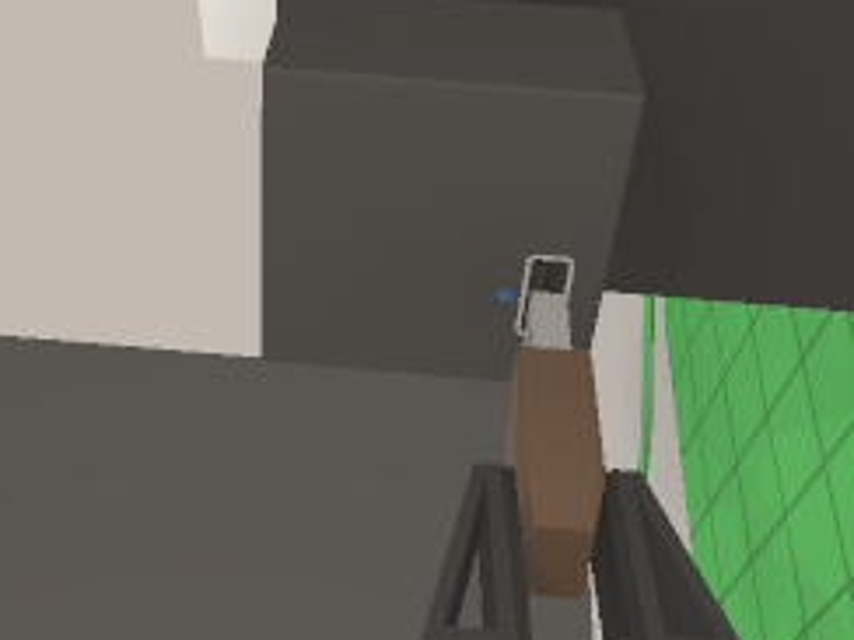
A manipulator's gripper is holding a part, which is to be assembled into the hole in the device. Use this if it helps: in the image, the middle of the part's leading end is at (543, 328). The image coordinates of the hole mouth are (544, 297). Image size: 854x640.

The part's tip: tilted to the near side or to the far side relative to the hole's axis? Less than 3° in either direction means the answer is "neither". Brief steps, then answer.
Tip at (543, 328)
30 mm back along its center line: (555, 511)
If it were straight, that would be at (564, 513)
The difference has a component of 2.5 px to the near side
At about 6.49 px/mm, that's 2.5 / 6.49 = 0.4 mm
Its back end leans asin(0.4 / 30) = 1° that way, so its tip points to the far side
So: neither
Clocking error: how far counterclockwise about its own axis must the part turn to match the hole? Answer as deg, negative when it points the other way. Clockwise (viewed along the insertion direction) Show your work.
Across its tip, its midline runs from (525, 327) to (561, 330)
Matched to the hole, that would run from (525, 326) to (561, 330)
So it's rolled about 2° counterclockwise
So: -2
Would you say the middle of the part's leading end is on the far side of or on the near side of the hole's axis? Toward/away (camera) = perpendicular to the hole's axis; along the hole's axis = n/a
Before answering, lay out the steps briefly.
Tip at (543, 328), hole at (544, 297)
Gap along the axis ≈ 8.7 mm
Pushed straight in, it lands at (538, 286)
Its miss has a component of 11.2 px to the near side
Scale that way ≈ 5.84 px/mm
Offset = 11.2 / 5.84 = 1.9 mm
So: Near side
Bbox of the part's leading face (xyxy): [521, 290, 566, 365]
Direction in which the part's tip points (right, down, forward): [0.10, -0.54, 0.84]
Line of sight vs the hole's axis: 39°
